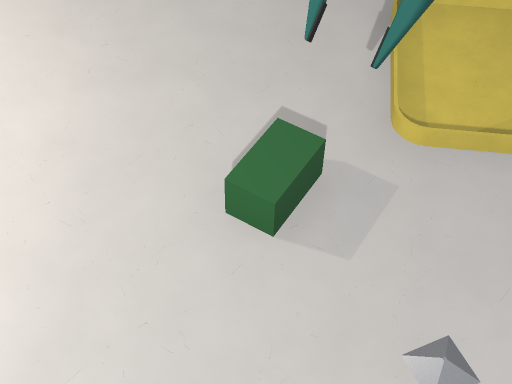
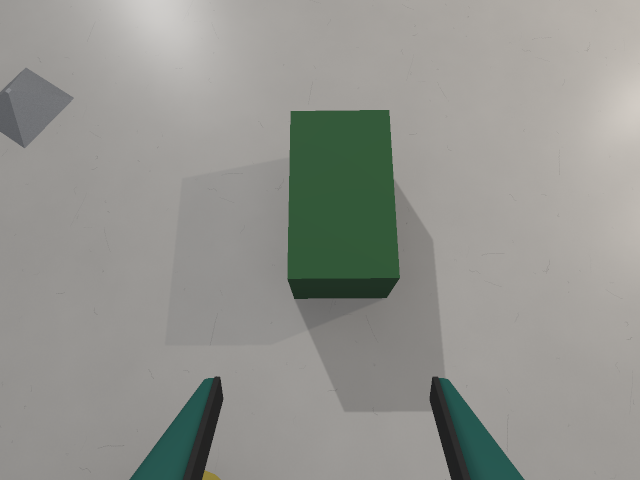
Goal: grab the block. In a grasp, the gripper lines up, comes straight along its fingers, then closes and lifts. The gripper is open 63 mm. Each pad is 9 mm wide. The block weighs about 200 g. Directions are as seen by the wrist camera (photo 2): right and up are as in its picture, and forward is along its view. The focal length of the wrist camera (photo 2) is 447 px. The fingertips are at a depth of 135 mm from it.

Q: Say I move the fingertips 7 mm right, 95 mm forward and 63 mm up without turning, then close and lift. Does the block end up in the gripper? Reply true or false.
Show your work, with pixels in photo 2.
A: Open fingertips: [275, 205] and [397, 204]
Their height above the table: 36 mm
Way in: clear.
The fingers overlap it by 21 mm from their tips.
Width at the pads: 51 mm
Once gripped, the pads press on it head-on.
Weight: about 200 g
Center of mass: [340, 207]
The pads can hold that.
Answer: true

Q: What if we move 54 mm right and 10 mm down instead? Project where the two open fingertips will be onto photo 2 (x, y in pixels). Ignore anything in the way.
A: [400, 418] and [610, 419]
